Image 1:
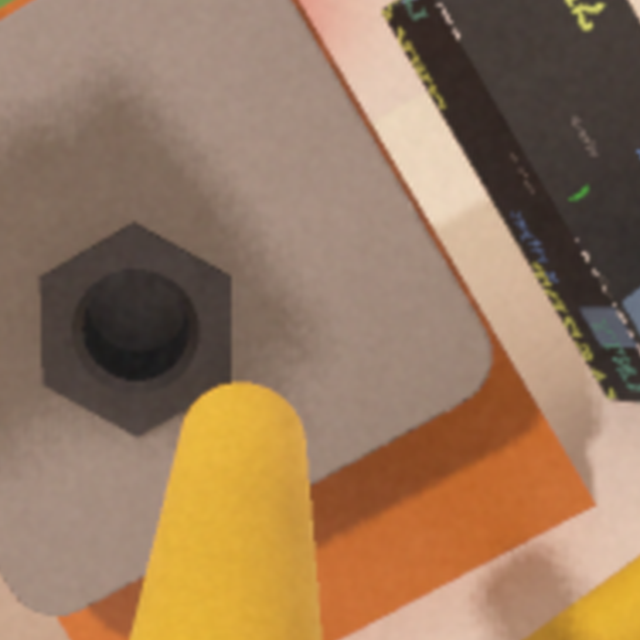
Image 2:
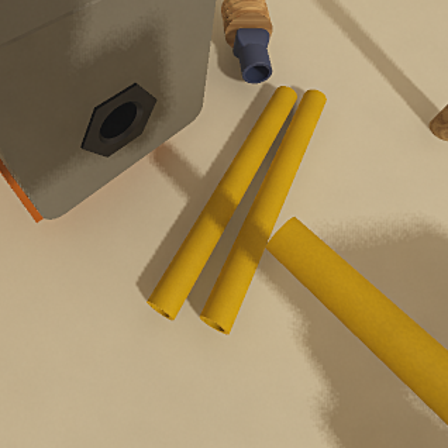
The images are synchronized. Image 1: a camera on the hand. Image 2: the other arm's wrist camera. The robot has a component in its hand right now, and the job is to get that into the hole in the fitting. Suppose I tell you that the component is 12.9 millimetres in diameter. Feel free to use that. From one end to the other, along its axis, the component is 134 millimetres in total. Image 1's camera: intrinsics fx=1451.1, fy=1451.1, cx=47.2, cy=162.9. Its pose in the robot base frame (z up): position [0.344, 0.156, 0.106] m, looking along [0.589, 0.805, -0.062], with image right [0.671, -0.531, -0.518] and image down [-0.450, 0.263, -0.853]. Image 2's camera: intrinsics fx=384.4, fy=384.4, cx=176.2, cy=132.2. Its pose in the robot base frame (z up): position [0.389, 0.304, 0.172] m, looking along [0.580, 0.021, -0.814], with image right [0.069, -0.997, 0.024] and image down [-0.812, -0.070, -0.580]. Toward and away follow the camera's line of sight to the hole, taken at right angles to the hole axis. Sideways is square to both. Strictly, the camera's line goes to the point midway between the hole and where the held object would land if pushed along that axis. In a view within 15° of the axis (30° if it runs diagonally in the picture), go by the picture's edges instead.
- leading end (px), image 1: x=242, y=444
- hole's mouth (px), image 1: x=135, y=331
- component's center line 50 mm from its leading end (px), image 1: x=227, y=635
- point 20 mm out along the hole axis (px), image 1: x=131, y=367
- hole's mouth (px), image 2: x=121, y=123
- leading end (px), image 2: x=280, y=232
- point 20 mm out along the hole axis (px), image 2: x=159, y=160
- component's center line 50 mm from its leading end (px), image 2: x=446, y=385
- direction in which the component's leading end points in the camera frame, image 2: [-0.64, -0.59, 0.49]
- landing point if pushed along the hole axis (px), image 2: x=149, y=111
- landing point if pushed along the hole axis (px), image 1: x=221, y=312

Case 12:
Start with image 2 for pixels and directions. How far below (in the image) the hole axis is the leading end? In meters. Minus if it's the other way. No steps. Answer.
-0.010

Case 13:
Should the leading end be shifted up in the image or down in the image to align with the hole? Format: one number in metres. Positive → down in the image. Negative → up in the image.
+0.010

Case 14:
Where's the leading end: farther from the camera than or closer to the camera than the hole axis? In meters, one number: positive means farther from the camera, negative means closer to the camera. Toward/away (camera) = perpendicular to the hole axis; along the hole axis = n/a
+0.008

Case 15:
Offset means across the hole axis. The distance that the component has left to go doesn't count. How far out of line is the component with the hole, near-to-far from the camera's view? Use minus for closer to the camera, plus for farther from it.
+8 mm

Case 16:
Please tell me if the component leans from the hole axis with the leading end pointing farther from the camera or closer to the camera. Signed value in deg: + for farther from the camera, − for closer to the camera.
+5
